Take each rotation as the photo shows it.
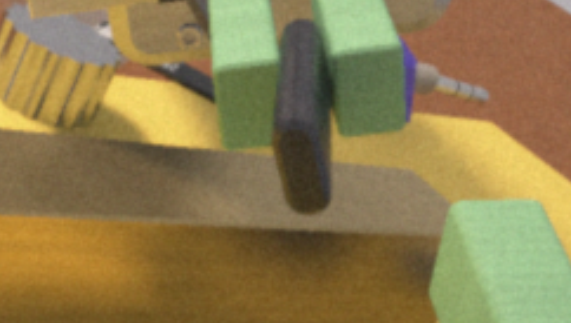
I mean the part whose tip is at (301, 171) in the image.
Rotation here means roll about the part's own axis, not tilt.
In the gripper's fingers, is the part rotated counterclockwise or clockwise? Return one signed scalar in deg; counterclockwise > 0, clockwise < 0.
7
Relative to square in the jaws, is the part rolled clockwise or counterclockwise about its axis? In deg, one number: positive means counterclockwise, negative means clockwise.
7
